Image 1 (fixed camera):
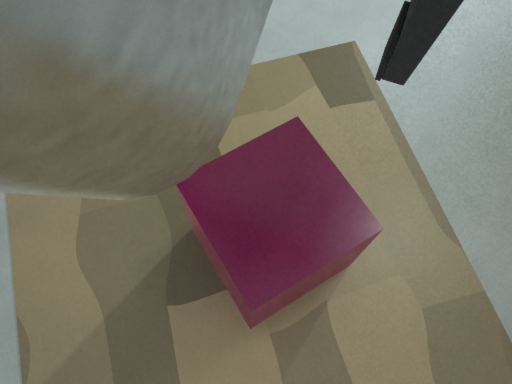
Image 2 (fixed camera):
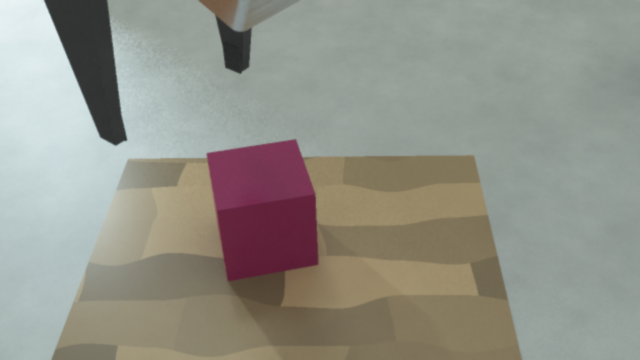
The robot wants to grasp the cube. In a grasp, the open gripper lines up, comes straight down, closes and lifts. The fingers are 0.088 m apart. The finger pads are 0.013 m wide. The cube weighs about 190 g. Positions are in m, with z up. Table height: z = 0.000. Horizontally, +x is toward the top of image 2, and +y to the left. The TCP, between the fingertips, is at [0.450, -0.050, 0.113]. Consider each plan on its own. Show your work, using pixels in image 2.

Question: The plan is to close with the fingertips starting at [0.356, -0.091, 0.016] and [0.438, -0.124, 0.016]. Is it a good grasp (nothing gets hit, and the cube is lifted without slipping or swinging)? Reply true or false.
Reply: Open fingertips: [253, 334] and [312, 235]
Their height above the table: 0.016 m
Way in: a finger hits the cube at [301, 180].
Answer: false

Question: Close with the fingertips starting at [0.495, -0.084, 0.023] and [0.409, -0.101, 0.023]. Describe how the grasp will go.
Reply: Open fingertips: [257, 175] and [273, 261]
Their height above the table: 0.023 m
Way in: clear.
The fingers overlap it by 0.037 m from their tips.
Width at the pads: 0.060 m
Once gripped, the pads press on it head-on.
Weight: about 190 g
Center of mass: [262, 208], 0.002 m horizontally from the middle of where it's gripped
The pads can hold that.
Answer: It's held firmly, and lifts cleanly.

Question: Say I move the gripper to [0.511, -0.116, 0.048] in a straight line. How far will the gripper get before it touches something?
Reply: Path of the gripper's tip: [179, 101] to [300, 131]
Height above the table: 0.113 m to 0.048 m
After 0.092 m, a finger hits the cube at [243, 162].
Answer: About 0.092 m

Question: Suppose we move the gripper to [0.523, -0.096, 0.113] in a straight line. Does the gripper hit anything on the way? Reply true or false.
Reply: Path of the gripper's tip: [179, 101] to [266, 41]
Height above the table: 0.113 m to 0.113 m
Nothing is in the way.
Answer: false

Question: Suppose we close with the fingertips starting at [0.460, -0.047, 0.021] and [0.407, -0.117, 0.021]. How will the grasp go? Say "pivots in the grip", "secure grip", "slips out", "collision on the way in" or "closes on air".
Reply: Open fingertips: [197, 210] and [300, 264]
Their height above the table: 0.021 m
Way in: clear.
The fingers overlap it by 0.039 m from their tips.
They meet a corner or a slope.
That's too steep for friction to hold.
Answer: slips out

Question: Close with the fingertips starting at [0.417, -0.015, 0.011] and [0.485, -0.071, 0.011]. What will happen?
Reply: Open fingertips: [142, 267] and [238, 196]
Their height above the table: 0.011 m
Way in: a finger hits the cube at [248, 146].
Answer: A finger hits the cube on the way in.
